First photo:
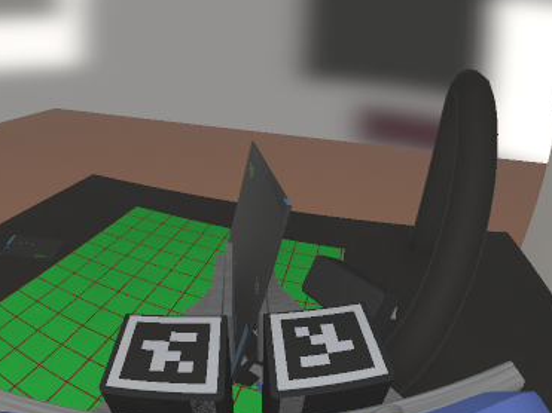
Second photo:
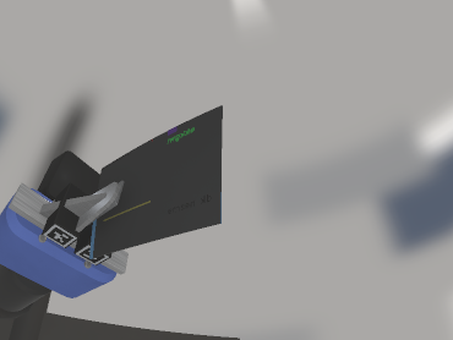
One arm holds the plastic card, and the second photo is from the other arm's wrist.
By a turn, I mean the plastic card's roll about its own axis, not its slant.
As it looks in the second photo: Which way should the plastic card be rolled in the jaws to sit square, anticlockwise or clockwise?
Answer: Clockwise

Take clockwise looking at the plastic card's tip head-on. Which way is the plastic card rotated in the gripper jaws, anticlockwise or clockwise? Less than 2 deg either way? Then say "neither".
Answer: Anticlockwise

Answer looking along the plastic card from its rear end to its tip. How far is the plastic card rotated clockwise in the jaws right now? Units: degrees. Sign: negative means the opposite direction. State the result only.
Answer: 15.9

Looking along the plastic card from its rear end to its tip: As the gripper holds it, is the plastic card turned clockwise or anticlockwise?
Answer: Clockwise
